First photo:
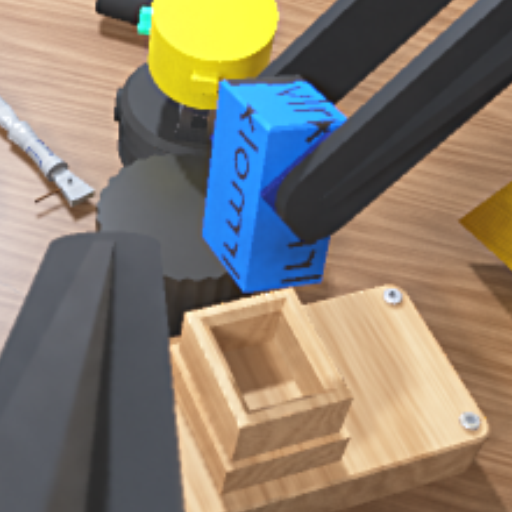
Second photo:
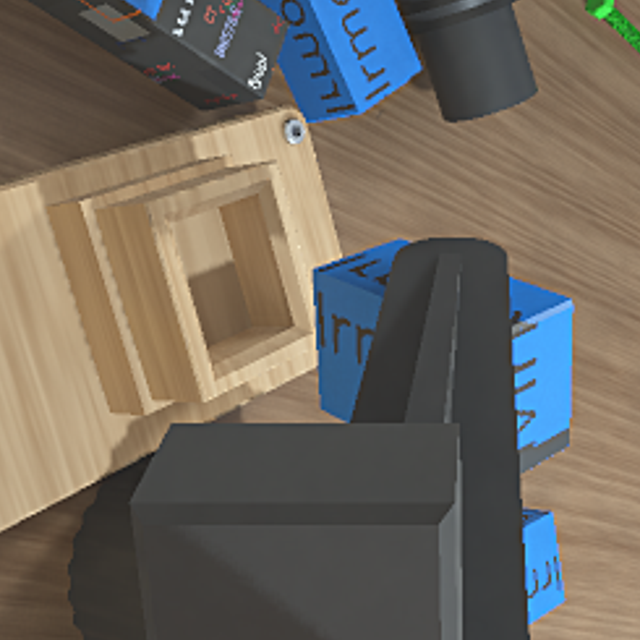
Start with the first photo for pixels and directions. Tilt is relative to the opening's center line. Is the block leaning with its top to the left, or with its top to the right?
Top to the left
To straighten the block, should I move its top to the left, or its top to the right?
Top to the right
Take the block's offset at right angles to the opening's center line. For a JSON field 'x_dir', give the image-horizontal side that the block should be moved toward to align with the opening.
right
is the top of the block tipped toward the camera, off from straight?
no
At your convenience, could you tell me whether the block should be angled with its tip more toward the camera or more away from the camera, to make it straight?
Away
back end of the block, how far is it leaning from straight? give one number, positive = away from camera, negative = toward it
+16°
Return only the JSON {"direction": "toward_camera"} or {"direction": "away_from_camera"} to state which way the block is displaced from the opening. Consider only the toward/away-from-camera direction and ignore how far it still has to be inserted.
{"direction": "away_from_camera"}
